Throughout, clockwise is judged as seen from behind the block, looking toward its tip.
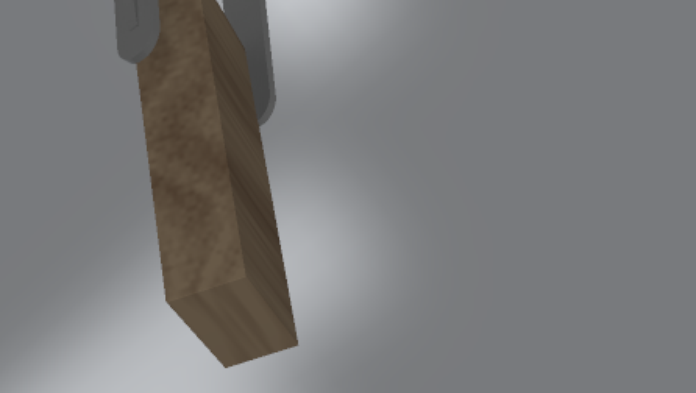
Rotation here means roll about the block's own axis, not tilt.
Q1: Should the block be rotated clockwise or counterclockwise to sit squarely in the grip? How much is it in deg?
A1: clockwise, 24°

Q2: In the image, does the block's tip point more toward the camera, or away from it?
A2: toward

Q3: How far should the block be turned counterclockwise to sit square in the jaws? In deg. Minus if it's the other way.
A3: -24
